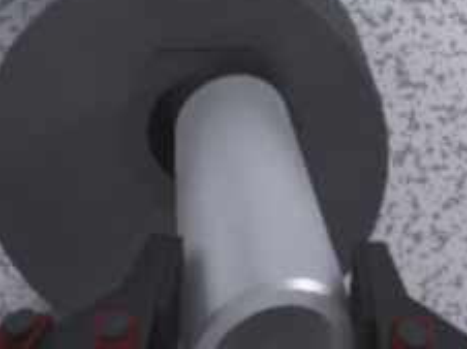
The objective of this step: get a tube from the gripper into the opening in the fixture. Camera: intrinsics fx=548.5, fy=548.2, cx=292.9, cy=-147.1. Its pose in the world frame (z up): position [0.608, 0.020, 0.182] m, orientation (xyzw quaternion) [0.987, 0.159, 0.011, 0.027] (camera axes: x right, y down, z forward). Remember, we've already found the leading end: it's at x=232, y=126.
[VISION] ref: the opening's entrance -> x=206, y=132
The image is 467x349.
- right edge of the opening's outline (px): x=265, y=144
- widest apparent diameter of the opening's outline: 119 px
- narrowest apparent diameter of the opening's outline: 114 px
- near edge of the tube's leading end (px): x=244, y=75
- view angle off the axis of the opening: 31 degrees
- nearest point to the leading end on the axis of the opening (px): x=203, y=145
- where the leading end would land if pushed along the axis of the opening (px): x=234, y=114
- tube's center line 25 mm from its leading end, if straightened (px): x=222, y=182

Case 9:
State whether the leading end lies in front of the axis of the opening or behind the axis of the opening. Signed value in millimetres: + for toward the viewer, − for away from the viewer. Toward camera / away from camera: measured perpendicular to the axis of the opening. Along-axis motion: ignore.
7.3

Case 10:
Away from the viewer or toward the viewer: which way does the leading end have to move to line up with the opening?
away

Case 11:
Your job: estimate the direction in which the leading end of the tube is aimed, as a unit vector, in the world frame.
[-0.24, 0.05, -0.97]

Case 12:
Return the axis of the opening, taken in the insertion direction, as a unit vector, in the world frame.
[0.00, 0.00, -1.00]

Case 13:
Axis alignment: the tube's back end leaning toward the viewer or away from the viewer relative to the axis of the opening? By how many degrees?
away, 4 degrees

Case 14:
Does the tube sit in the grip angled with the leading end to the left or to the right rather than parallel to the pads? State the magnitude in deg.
left, 12 degrees

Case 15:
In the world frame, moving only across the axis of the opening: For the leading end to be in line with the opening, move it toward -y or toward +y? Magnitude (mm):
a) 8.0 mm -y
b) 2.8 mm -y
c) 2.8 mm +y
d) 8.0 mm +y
a

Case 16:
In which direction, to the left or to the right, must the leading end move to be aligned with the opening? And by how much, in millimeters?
left, 7.1 mm

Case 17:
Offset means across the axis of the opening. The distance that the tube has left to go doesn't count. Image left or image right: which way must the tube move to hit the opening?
Image left
